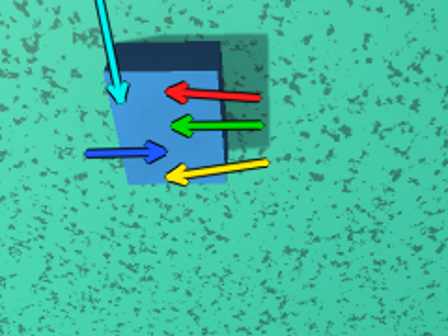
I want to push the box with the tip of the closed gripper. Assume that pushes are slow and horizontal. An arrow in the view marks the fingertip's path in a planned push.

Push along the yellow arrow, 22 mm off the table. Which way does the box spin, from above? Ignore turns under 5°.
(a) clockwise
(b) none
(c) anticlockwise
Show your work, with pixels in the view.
The push goes from [265, 162] to [169, 176].
In the view, it goes mostly left.
The center of mass is at [172, 115]. Projected to the push's height, it's at [171, 122].
The push's line passes below the center of mass.
Pushing left, below the center of mass, turns it clockwise.
Answer: a
